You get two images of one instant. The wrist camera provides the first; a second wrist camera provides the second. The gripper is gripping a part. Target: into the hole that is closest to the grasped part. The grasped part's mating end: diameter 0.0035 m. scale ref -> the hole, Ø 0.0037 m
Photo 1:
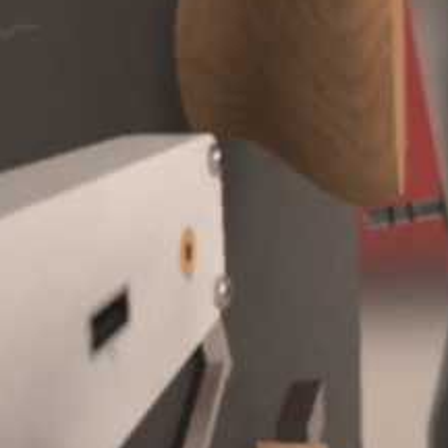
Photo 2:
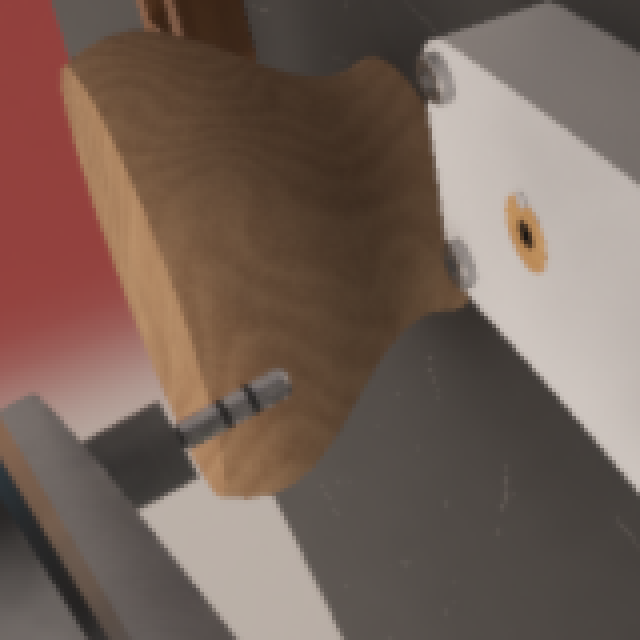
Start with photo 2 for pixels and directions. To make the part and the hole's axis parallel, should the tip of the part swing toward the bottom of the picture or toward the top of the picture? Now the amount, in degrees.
Down, 8 degrees
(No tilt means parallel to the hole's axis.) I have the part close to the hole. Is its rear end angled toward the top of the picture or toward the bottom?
Bottom
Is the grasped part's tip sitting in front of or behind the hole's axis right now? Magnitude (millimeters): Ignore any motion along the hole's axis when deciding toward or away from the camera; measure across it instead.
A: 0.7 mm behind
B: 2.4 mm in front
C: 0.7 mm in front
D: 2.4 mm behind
D
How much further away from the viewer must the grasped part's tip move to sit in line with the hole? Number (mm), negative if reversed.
-2.4
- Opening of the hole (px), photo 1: (188, 252)
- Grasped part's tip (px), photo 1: (365, 219)
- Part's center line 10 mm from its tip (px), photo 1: (421, 210)
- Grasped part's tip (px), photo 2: (287, 379)
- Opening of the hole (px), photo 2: (525, 234)
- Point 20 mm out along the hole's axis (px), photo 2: (375, 291)
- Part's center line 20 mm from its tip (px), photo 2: (132, 464)
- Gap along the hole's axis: 32.5 mm
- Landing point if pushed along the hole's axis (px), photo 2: (535, 282)
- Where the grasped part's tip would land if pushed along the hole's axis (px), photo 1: (183, 222)
